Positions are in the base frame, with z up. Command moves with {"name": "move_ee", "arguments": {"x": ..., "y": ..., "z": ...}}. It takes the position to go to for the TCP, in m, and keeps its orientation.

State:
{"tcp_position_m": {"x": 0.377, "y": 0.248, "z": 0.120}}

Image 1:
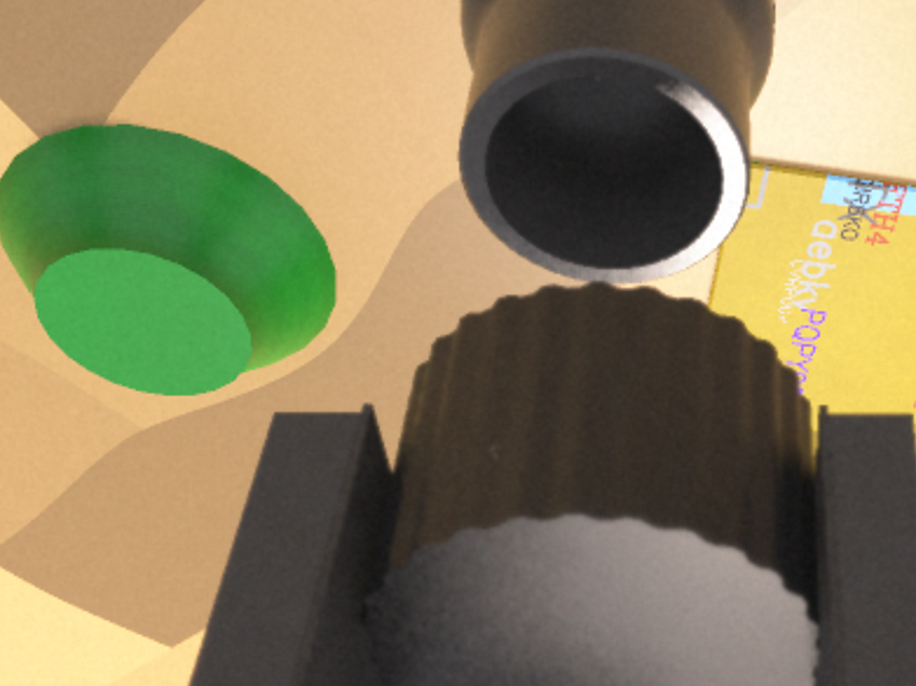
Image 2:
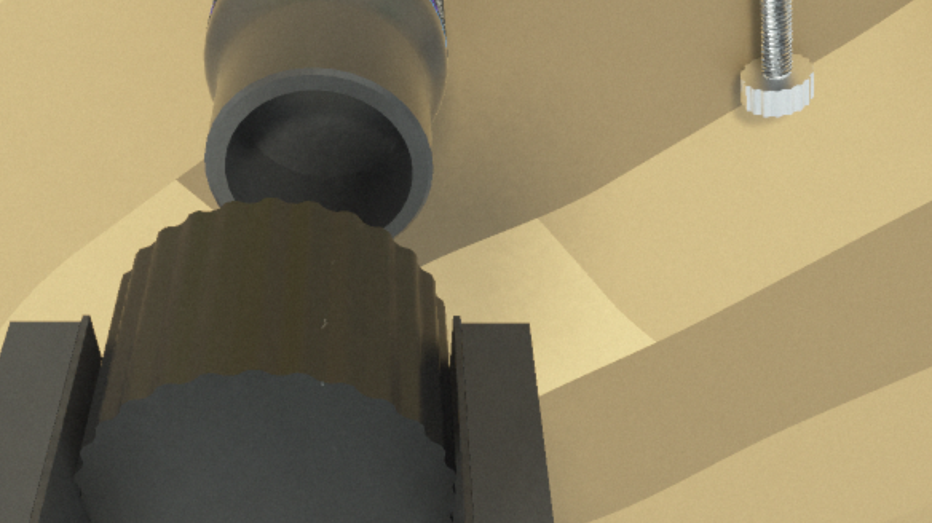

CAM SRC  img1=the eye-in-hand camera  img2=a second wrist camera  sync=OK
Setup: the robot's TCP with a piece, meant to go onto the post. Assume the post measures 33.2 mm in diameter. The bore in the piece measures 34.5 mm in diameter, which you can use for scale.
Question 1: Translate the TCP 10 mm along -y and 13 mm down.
{"name": "move_ee", "arguments": {"x": 0.377, "y": 0.238, "z": 0.107}}
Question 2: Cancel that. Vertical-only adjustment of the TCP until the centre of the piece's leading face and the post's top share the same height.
{"name": "move_ee", "arguments": {"x": 0.377, "y": 0.248, "z": 0.084}}
